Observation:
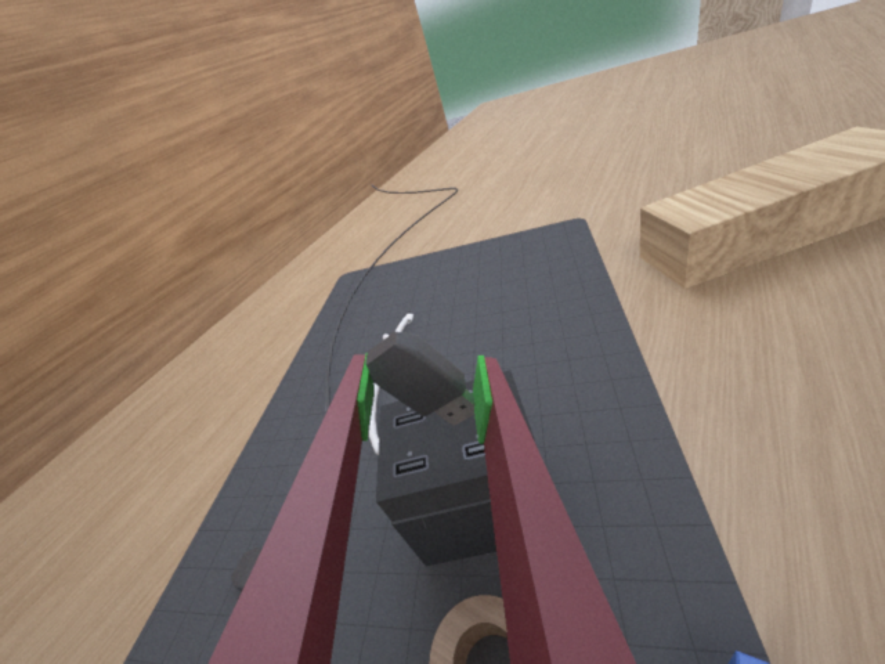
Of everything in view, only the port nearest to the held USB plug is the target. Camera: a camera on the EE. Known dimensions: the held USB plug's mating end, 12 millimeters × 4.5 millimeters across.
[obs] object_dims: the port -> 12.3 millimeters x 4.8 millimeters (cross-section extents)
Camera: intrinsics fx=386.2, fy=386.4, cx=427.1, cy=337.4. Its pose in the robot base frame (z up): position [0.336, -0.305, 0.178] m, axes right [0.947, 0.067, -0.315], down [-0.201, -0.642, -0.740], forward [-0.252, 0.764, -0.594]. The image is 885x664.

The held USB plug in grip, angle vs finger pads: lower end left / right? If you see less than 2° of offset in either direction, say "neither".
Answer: right
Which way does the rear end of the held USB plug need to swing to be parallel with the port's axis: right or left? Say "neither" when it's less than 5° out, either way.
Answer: right
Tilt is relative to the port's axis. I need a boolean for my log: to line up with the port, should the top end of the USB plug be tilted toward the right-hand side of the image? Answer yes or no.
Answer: yes
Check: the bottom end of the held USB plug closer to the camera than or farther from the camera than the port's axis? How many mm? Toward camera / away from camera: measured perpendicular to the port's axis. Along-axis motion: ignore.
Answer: 0.1 mm farther
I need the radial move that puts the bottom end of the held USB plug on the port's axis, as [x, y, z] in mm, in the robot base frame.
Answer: [0.1, 0.0, 0.0]
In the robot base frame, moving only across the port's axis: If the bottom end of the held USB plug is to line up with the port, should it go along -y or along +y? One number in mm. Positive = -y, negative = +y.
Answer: 0.0
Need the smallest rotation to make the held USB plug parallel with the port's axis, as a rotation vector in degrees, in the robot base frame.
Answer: [-3, 24, 0]
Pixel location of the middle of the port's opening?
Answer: (481, 448)
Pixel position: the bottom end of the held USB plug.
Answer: (467, 413)
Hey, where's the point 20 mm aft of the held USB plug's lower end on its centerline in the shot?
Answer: (426, 382)
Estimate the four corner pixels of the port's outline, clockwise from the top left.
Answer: (464, 446), (496, 438), (499, 449), (466, 457)
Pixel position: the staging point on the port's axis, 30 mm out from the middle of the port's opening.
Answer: (459, 394)
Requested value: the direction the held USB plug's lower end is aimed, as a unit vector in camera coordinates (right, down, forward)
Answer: [0.67, 0.57, 0.48]
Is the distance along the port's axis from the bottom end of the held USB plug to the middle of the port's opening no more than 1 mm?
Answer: no
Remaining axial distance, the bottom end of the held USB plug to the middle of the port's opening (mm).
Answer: 20.2 mm
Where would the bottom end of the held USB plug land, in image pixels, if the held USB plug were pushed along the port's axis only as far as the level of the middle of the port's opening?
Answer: (481, 448)
